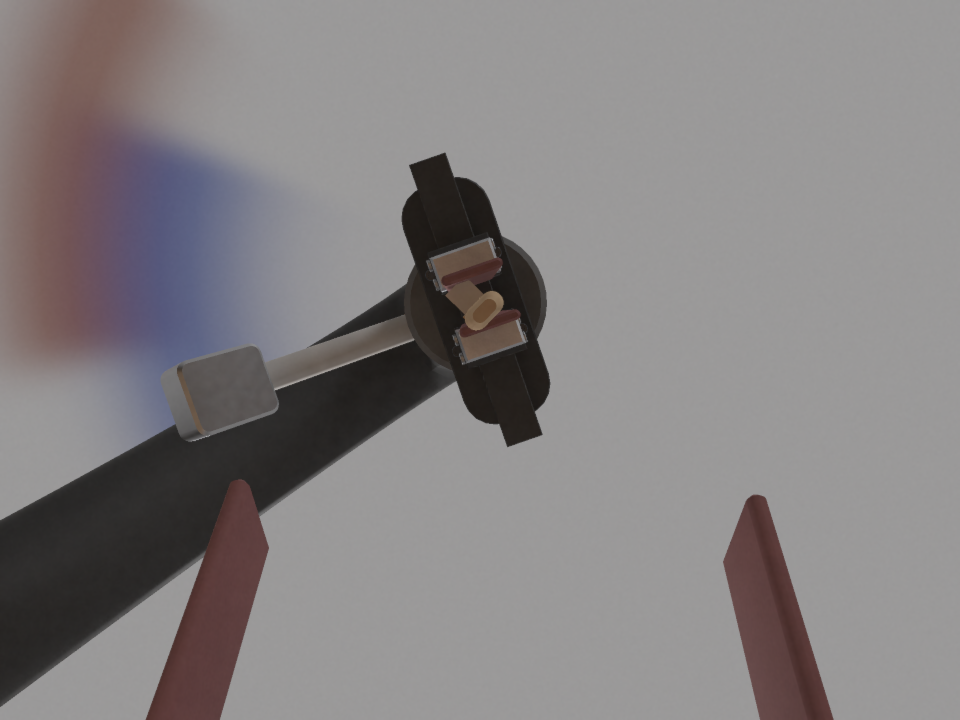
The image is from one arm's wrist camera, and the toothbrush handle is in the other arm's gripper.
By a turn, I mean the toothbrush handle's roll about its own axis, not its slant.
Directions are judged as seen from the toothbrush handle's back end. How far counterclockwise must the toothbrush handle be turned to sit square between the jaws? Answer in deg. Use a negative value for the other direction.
27
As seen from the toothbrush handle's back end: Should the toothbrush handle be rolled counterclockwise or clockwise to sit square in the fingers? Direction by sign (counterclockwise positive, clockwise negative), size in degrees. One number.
27
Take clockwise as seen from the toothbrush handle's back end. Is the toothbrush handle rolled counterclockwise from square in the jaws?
No
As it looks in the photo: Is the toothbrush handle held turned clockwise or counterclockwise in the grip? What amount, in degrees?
27° counterclockwise
